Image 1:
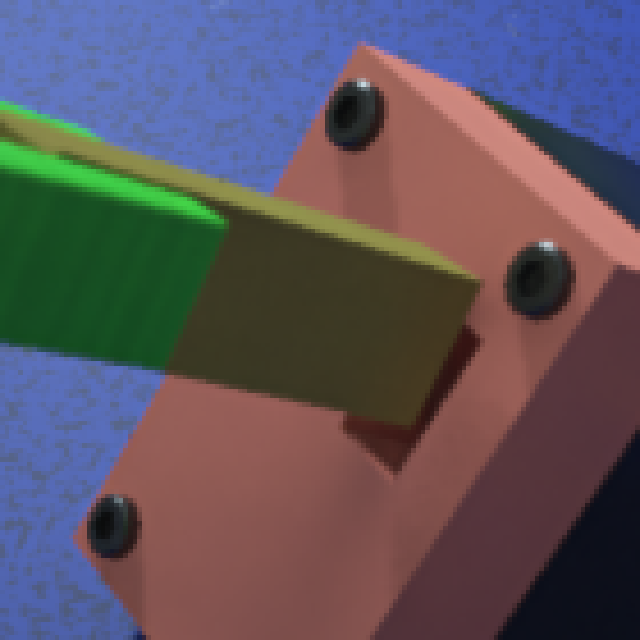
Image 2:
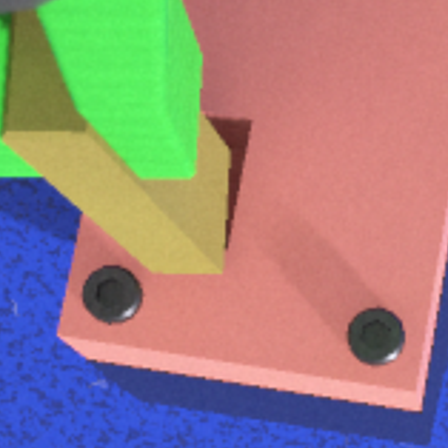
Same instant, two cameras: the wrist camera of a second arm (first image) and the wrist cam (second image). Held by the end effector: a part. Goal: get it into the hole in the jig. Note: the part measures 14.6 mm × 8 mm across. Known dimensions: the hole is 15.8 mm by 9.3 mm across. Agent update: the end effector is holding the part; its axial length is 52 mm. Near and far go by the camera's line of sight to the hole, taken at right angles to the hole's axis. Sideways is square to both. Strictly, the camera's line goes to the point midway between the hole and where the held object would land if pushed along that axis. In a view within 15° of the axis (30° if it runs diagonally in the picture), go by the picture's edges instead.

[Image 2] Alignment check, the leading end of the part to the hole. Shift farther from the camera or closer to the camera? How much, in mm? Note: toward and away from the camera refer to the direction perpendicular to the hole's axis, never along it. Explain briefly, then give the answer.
Image 2: tip at (192, 213), hole at (200, 178)
Image 1: tip at (422, 337), hole at (409, 384)
Let g be the gap along the axis, d the offset away from image 2's camera, and s the offset to the right in image 2
s ≈ -2.8 mm
In image 2 it looks -3.1 mm out along the axis: 0.3 g + 0.95 d + 0.02 s = -3.1
In image 1 it looks 0.1 mm out along the axis: 0.69 g - 0.23 d + 0.69 s = 0.1
Solving: g = 1.7 mm, d = -3.7 mm
Answer: 3.7 mm farther
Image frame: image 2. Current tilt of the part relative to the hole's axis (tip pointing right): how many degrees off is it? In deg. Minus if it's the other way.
3
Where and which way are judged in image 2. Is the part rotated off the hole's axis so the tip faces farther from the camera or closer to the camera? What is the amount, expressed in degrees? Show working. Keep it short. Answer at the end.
Tip at (192, 213)
50 mm back along its center line: (58, 64)
If it were straight, that would be at (101, 70)
The difference has a component of 26.1 px farther from the camera
At about 11.05 px/mm, that's 26.1 / 11.05 = 2.4 mm
Its tail end leans asin(2.4 / 50) = 3° that way, so its tip points closer to the camera
Answer: 3° closer
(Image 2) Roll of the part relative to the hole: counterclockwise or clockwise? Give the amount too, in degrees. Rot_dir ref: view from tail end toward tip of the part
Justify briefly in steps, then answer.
Across its tip, its midline runs from (163, 212) to (222, 213)
Matched to the hole, that would run from (163, 208) to (221, 217)
So it's rolled about 8° counterclockwise
Answer: 8° counterclockwise
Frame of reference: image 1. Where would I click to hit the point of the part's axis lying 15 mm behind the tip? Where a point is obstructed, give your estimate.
(314, 308)
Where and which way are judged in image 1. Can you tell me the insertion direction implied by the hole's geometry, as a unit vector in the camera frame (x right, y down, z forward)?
[0.70, 0.10, 0.71]
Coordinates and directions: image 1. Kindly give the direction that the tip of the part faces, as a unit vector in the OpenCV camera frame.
[0.66, 0.06, 0.75]
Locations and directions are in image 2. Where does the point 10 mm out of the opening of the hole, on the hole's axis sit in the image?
(186, 153)
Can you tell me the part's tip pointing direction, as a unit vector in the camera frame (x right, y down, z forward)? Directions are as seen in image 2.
[0.02, 0.19, 0.98]
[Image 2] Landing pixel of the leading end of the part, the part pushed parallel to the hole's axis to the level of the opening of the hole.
(195, 216)
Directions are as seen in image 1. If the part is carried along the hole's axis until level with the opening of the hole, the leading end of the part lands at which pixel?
(434, 341)
